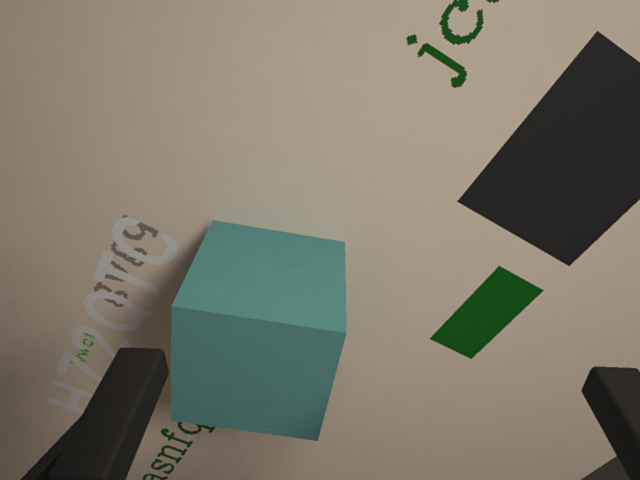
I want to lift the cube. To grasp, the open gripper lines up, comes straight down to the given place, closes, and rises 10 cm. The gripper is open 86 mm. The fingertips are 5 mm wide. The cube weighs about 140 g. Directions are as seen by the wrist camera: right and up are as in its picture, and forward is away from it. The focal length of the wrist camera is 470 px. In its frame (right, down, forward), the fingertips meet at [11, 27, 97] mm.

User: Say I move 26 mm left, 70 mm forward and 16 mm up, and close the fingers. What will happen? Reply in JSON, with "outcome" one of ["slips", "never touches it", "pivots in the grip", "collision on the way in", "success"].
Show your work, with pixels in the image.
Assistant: Open fingertips: [156, 265] and [398, 274]
Their height above the table: 27 mm
Way in: clear.
The fingers overlap it by 27 mm from their tips.
They meet a corner or a slope.
That's too steep for friction to hold.
Answer: {"outcome": "slips"}

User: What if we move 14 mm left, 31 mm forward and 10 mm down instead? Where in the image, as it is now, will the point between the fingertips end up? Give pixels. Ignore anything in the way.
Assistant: [310, 374]
